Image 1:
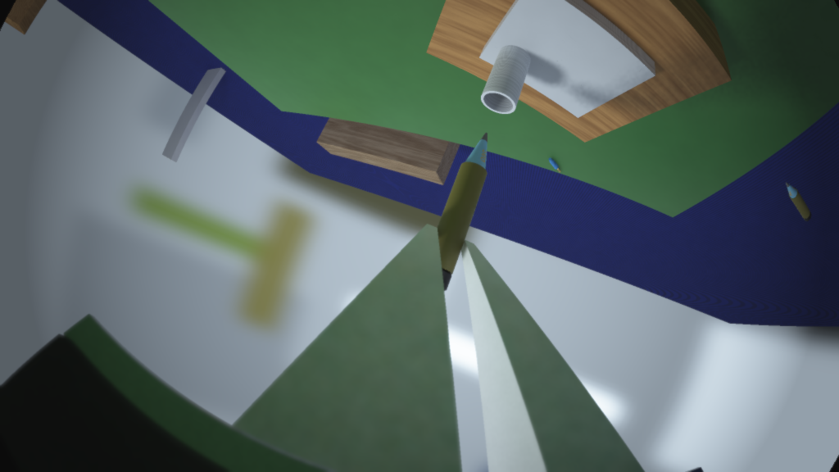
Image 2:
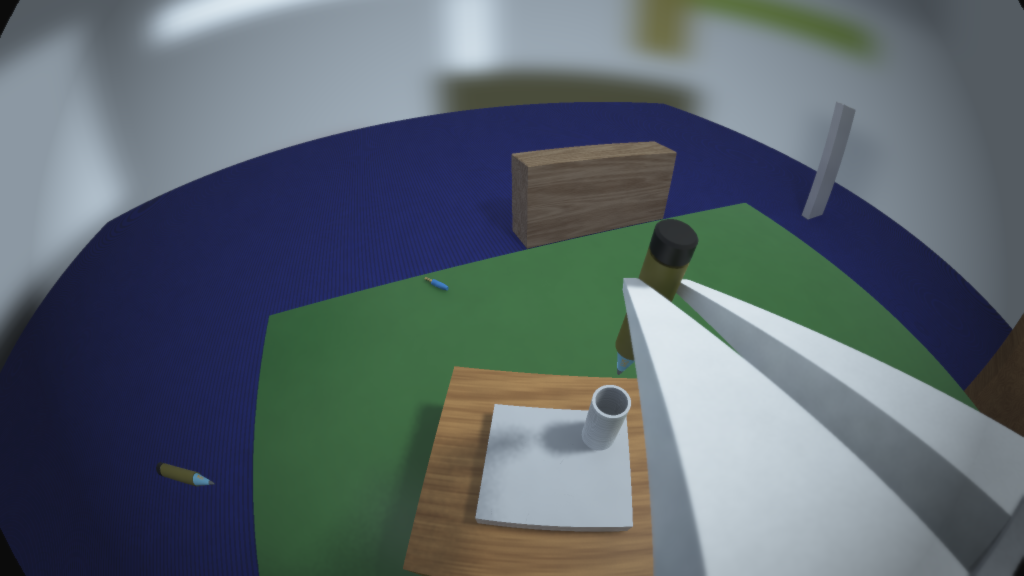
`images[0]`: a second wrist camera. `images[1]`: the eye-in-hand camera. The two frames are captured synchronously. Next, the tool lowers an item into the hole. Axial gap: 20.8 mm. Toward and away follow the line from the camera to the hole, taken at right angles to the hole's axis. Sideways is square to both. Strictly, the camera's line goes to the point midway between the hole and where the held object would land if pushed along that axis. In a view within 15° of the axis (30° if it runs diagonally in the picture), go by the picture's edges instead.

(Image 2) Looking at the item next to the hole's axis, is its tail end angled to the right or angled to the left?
right
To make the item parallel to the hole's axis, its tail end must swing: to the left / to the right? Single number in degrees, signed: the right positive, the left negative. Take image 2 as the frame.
-3.6
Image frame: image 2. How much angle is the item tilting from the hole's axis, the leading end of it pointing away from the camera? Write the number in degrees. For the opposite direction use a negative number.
7.7
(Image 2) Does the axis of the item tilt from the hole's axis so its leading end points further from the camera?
yes
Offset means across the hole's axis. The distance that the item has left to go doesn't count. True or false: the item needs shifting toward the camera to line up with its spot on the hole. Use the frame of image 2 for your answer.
True
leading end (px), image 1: (486, 133)
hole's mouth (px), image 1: (498, 102)
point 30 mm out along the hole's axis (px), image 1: (482, 144)
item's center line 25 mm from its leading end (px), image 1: (474, 169)
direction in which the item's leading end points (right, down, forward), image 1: [0.35, -0.90, 0.25]
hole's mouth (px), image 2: (611, 401)
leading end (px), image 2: (618, 373)
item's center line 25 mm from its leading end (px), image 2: (631, 346)
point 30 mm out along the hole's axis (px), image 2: (624, 366)
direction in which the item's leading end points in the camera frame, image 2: [0.00, 0.67, 0.74]
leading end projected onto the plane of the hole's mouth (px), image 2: (610, 396)
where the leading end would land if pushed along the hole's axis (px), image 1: (496, 105)
